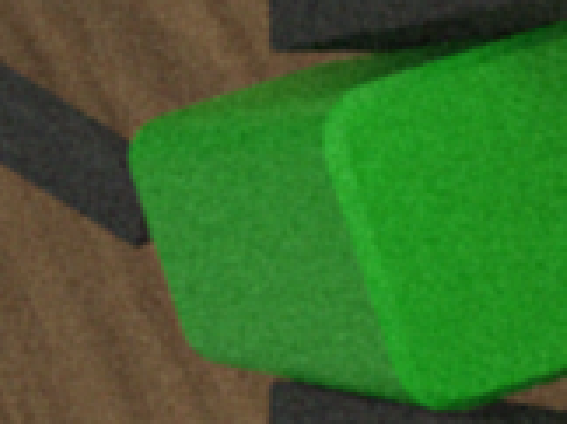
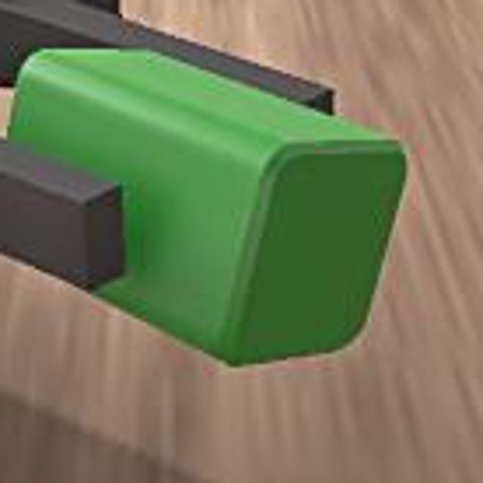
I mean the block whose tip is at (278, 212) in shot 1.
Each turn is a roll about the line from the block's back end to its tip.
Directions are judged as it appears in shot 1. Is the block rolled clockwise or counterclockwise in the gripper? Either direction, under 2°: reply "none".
Counterclockwise

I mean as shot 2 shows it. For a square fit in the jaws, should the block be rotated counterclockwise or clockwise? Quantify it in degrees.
Counterclockwise, 18°
